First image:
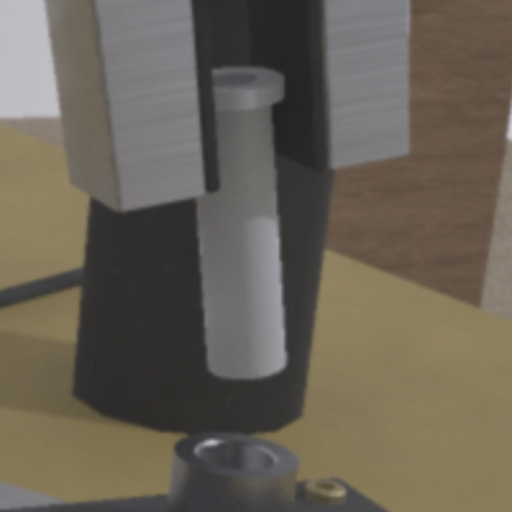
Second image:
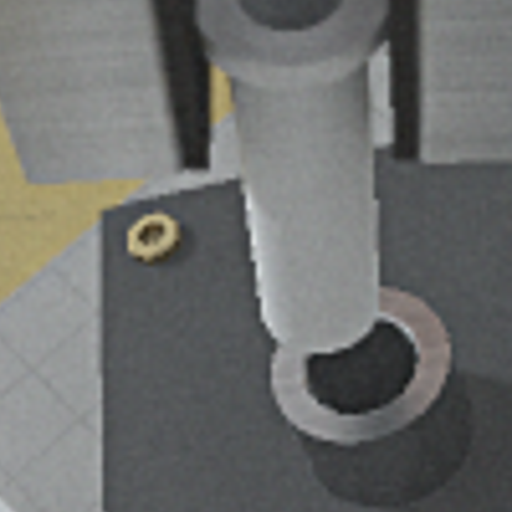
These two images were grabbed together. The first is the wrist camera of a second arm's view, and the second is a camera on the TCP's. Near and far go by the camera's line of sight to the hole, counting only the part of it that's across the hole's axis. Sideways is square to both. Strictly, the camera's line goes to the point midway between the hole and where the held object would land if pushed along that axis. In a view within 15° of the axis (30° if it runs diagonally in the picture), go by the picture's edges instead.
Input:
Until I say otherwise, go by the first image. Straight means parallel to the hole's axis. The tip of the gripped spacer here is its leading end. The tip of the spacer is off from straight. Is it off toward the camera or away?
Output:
away
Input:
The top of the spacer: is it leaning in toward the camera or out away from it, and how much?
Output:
In toward the camera, 4.6 degrees
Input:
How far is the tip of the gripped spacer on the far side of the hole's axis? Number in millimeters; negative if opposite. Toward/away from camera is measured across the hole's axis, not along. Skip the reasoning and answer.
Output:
1.3
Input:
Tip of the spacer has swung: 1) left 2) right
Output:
2
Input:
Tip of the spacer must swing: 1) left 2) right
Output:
1
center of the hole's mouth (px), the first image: [236, 454]
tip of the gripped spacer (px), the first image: [246, 364]
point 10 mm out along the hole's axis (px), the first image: [246, 369]
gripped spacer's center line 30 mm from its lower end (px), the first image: [229, 97]
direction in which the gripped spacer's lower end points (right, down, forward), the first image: [0.08, 0.94, 0.34]
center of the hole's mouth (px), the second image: [359, 362]
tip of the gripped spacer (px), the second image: [320, 303]
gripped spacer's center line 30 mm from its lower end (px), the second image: [293, 14]
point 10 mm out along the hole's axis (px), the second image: [328, 289]
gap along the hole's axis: 10.1 mm
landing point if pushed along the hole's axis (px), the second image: [352, 377]
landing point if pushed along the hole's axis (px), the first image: [236, 450]
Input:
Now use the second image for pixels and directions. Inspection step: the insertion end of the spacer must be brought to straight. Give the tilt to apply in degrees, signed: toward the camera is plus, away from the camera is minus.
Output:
4.2°
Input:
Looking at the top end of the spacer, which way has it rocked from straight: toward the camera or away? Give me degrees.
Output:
Toward the camera, 4.2°
